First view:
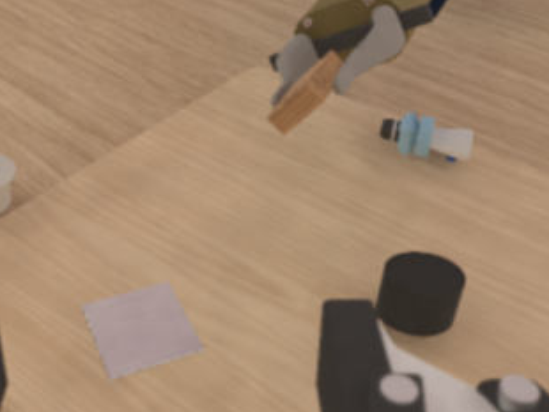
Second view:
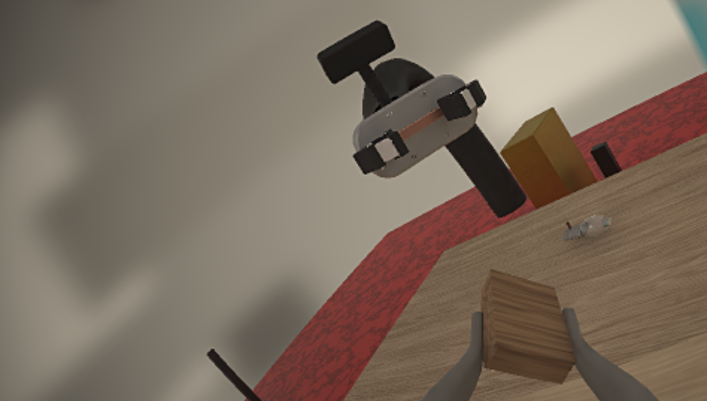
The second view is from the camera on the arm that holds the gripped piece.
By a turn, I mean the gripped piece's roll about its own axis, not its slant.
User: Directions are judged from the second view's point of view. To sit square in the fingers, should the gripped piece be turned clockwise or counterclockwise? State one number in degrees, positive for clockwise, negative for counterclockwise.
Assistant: -22.7
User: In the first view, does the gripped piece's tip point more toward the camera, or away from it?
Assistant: Toward
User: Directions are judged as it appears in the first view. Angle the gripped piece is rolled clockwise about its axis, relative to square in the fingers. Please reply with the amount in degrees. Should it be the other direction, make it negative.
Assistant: -22.7
